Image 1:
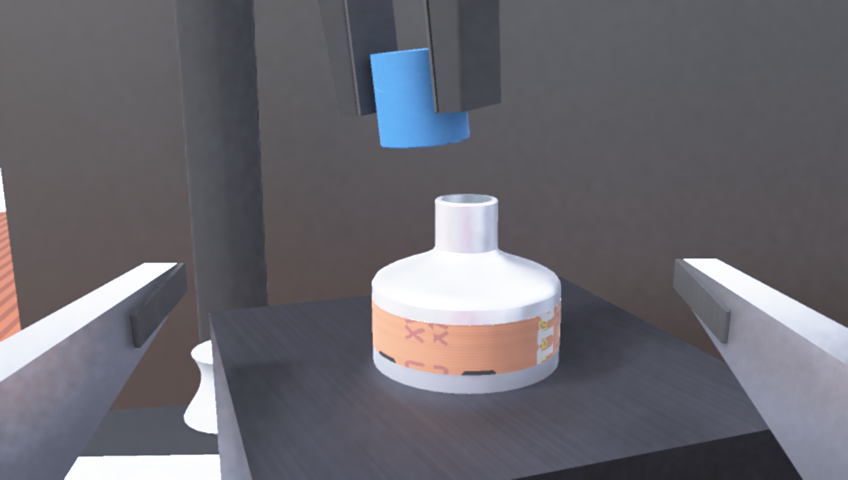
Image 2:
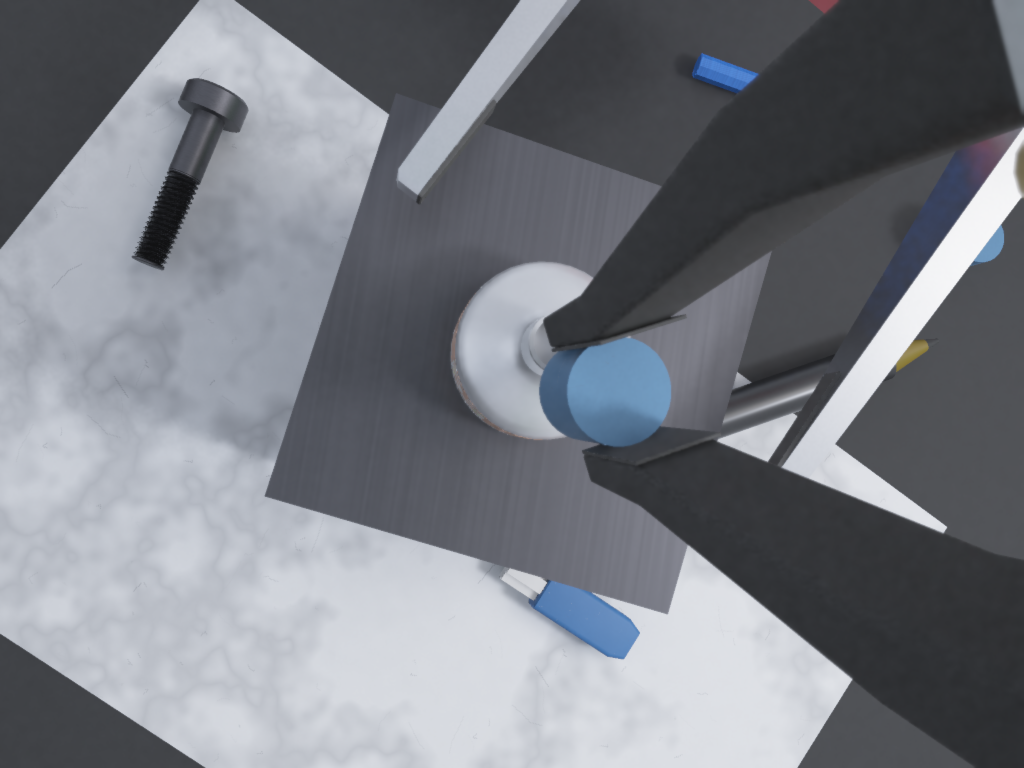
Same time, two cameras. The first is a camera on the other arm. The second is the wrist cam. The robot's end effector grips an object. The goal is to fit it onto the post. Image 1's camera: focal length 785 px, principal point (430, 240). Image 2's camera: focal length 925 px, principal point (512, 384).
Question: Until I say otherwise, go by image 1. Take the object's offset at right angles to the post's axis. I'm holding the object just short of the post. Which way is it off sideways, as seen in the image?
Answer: Left.
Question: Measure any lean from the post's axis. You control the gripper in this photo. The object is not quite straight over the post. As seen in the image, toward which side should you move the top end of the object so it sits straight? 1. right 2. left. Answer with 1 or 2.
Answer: 1
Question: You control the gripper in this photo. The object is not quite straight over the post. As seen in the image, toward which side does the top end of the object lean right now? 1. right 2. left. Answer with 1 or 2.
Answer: 2
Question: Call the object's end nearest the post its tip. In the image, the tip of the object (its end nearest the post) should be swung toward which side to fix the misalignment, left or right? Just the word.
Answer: left
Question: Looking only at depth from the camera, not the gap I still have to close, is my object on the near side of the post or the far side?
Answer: It's on the far side.
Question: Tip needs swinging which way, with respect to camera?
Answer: Toward the camera.
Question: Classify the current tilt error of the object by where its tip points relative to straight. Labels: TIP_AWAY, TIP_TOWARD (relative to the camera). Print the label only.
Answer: TIP_AWAY
